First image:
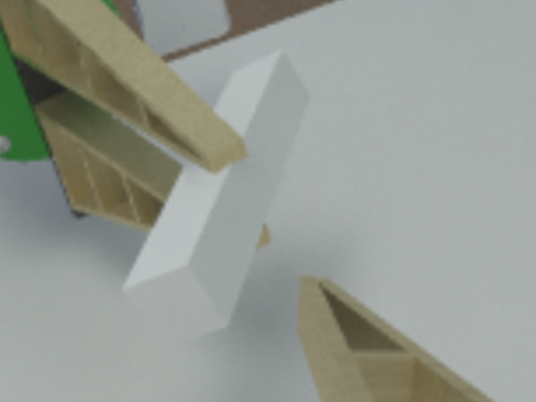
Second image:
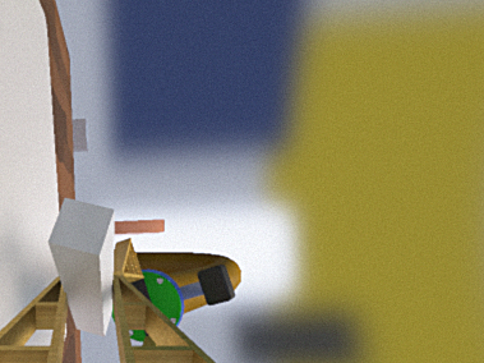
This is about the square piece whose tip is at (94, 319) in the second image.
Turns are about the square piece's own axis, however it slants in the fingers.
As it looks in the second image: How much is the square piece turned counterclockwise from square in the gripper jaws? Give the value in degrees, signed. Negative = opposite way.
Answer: -17
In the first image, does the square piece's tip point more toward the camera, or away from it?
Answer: Toward
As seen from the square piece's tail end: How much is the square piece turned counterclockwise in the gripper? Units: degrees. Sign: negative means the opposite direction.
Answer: -17
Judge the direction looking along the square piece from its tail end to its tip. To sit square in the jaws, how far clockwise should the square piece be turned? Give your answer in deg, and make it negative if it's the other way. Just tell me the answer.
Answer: -17
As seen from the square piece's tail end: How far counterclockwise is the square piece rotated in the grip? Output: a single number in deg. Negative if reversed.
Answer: -17
